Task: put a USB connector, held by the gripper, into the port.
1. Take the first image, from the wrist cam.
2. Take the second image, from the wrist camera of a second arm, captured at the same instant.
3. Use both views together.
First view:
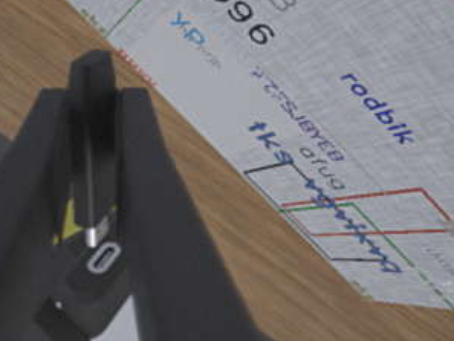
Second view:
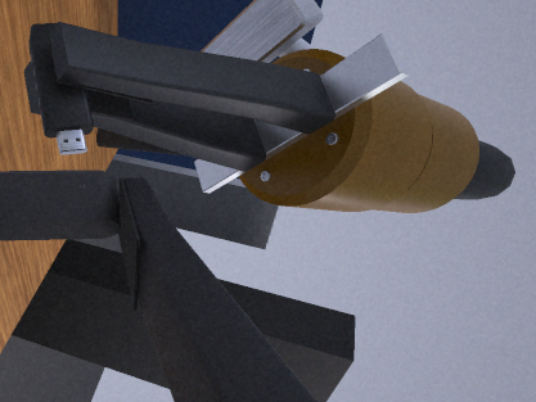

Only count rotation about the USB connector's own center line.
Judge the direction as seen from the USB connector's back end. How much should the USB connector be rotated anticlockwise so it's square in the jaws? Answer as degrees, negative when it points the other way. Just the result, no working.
24
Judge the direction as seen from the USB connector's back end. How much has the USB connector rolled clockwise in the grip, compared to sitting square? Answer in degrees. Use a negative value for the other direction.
24
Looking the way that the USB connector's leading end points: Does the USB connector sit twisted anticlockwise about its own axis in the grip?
no
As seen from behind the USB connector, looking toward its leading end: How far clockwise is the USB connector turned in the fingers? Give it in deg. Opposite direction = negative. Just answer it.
24
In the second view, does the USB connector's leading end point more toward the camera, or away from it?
toward
